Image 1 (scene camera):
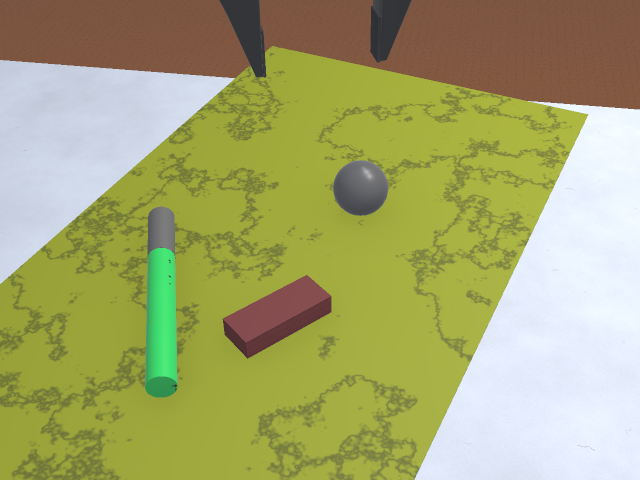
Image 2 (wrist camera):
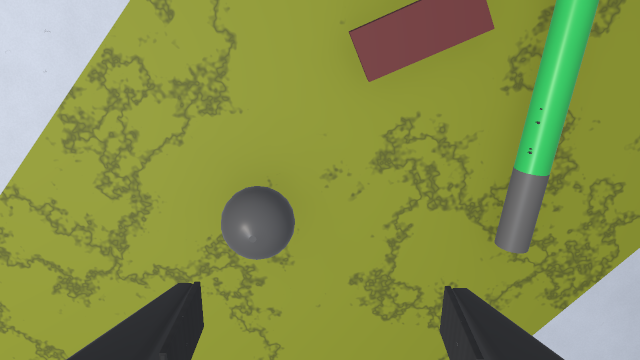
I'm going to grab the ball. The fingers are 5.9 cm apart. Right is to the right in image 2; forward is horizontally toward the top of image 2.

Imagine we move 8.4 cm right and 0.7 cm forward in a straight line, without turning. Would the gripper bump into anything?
No.
